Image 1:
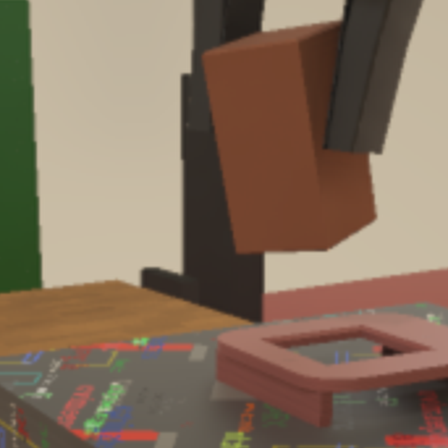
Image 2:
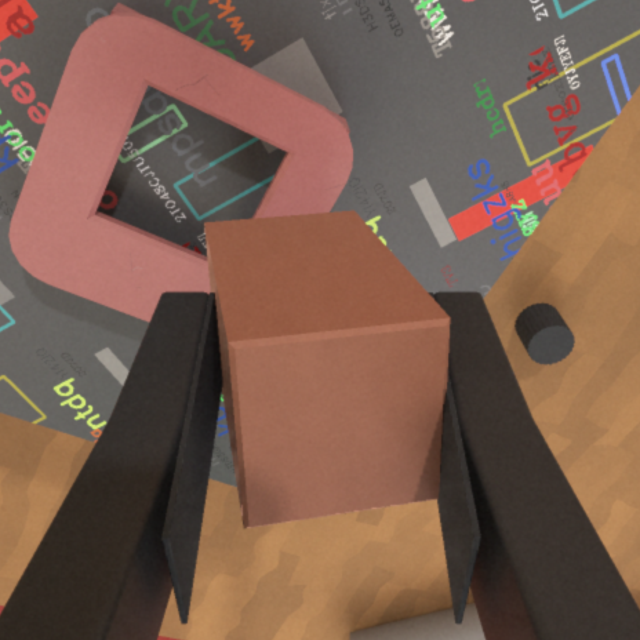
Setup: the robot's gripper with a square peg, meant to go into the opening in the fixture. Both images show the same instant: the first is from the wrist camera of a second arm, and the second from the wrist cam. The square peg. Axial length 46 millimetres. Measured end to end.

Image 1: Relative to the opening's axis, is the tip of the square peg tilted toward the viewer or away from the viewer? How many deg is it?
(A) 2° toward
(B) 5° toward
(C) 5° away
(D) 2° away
C

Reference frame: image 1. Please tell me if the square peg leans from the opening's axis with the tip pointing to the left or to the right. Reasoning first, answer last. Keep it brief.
Tip at (307, 238)
30 mm back along its center line: (287, 109)
If it were straight, that would be at (310, 106)
The difference has a component of 22.7 px to the left
At about 4.38 px/mm, that's 22.7 / 4.38 = 5.2 mm
Its tail end leans asin(5.2 / 30) = 10° that way, so its tip points to the right
Answer: Right

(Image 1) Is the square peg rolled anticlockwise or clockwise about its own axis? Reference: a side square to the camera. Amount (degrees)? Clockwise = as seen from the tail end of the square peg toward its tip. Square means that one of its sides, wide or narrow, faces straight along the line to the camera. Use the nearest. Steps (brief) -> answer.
Across its tip, its midline runs from (265, 240) to (351, 235)
Square to the camera, that would run from (258, 247) to (356, 228)
So it's rolled about 31° clockwise
Answer: 31° clockwise

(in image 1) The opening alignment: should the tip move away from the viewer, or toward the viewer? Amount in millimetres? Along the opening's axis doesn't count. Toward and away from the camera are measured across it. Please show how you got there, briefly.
Image 1: tip at (307, 238), opening at (346, 344)
Image 2: tip at (283, 285), opening at (190, 186)
Let g be the gap along the axis, d the offset away from image 1's camera, and s the offset to the right in image 1
s ≈ -9.7 mm
In image 1 it looks 24.9 mm out along the axis: 0.97 g + 0.23 d = 24.9
In image 2 it looks 18.1 mm across the axis (right is positive): 0.67 d - 0.74 s = 18.1
Solving: g = 21.8 mm, d = 16.3 mm
Answer: 16.3 mm toward

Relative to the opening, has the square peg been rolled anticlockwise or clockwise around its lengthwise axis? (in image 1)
Anticlockwise

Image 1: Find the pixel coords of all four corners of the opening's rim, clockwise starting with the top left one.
(264, 339), (361, 326), (430, 349), (328, 363)

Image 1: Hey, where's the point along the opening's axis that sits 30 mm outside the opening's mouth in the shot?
(350, 212)

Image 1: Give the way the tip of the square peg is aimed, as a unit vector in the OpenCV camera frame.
[0.20, 0.89, 0.41]

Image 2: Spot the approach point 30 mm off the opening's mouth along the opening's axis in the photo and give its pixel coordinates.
(177, 262)

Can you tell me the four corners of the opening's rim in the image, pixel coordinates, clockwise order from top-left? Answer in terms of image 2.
(147, 86), (289, 154), (226, 272), (93, 217)

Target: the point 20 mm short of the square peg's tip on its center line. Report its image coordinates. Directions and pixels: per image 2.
(304, 334)

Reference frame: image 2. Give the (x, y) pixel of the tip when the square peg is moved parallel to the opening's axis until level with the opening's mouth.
(278, 229)

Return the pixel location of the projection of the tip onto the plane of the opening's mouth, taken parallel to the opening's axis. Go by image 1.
(305, 328)

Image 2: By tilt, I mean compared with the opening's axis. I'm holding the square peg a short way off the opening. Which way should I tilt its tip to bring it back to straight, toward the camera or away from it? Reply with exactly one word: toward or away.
toward
